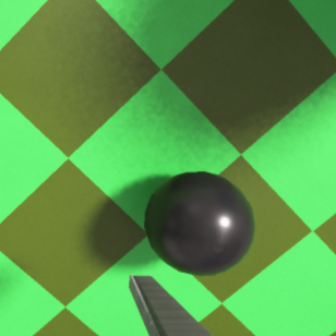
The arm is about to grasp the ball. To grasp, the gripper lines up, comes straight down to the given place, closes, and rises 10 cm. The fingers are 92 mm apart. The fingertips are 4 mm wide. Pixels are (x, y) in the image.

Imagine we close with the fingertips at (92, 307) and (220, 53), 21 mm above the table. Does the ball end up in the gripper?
No
